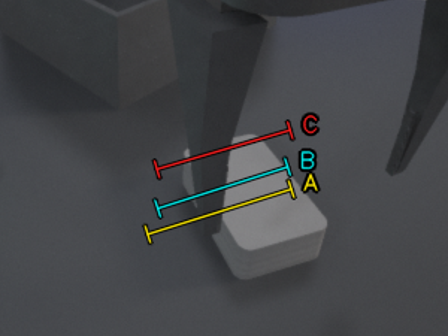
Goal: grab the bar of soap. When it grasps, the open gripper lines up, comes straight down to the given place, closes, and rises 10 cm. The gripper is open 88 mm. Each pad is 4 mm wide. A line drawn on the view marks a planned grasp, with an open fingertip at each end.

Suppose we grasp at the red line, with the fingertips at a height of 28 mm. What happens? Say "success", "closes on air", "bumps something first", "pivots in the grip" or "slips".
closes on air
